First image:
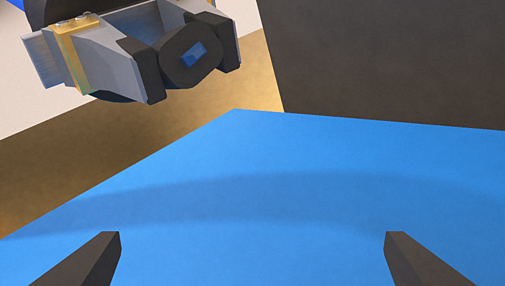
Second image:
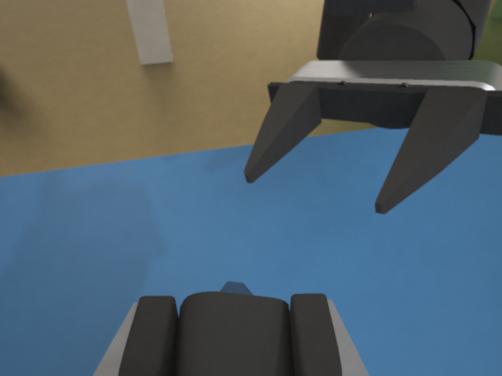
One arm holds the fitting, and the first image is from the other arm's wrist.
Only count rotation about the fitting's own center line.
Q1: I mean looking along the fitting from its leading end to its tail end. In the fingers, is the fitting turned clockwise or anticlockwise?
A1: Anticlockwise
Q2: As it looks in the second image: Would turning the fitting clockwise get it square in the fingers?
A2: No
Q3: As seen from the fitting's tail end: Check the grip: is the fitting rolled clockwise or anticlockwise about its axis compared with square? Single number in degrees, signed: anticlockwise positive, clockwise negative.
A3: -19
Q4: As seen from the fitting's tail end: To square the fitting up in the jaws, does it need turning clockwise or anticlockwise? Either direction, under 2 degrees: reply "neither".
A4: Anticlockwise
